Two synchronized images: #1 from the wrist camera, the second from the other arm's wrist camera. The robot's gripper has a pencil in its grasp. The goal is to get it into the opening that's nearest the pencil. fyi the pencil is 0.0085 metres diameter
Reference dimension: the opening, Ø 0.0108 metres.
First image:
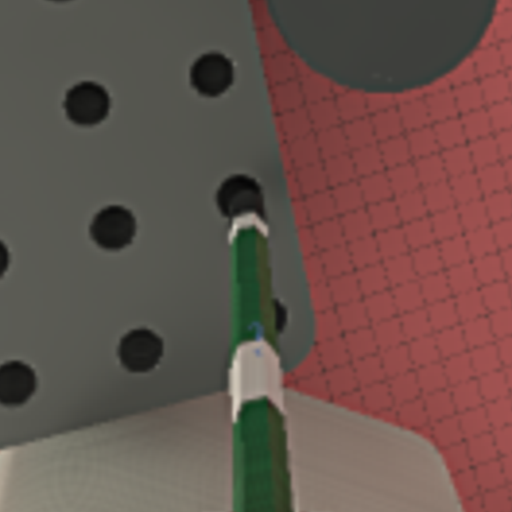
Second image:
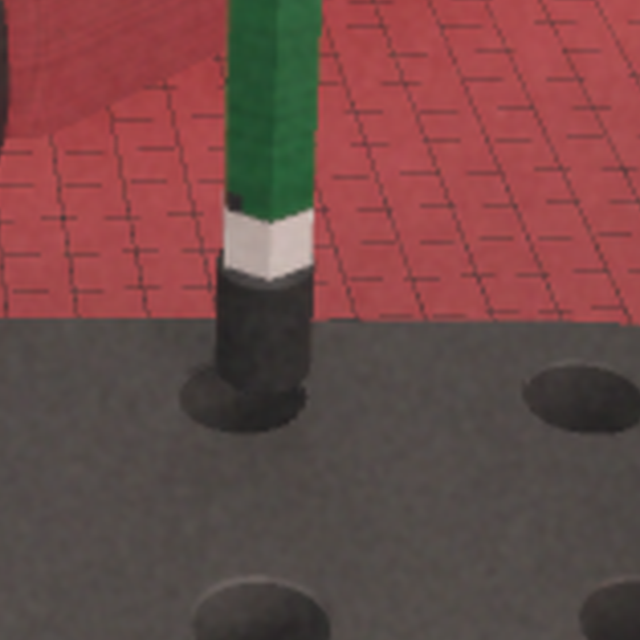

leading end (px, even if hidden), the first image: (247, 206)
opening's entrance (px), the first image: (239, 197)
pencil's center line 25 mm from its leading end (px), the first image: (249, 256)
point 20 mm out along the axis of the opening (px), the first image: (244, 237)
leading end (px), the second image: (262, 373)
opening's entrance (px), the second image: (241, 395)
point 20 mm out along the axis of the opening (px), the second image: (251, 200)
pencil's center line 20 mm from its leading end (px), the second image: (268, 183)
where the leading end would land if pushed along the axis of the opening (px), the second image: (261, 385)
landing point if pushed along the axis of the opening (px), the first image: (246, 203)
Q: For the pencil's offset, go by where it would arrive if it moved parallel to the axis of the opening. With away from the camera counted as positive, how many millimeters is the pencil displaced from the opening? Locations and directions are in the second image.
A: 1.6 mm
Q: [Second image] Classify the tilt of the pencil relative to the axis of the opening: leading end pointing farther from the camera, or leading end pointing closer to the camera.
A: farther
